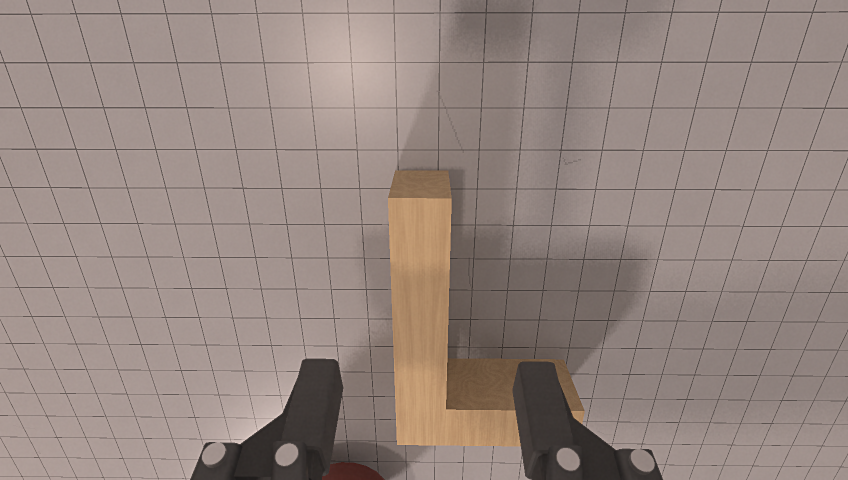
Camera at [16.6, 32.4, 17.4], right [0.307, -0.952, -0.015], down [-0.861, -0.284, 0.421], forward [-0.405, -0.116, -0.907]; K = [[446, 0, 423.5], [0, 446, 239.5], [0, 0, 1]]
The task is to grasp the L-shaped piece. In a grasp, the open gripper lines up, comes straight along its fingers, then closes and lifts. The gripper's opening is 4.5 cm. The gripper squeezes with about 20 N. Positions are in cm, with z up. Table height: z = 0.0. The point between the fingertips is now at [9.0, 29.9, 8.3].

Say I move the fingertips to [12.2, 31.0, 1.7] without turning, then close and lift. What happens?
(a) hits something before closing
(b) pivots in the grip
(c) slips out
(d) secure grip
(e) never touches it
d

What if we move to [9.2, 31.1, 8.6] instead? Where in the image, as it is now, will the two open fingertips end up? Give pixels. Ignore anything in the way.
[296, 361] and [476, 364]

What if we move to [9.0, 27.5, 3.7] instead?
[430, 302] and [555, 303]

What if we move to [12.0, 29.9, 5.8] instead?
[382, 232] and [541, 234]

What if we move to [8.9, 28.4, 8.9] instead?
[397, 406] and [576, 408]
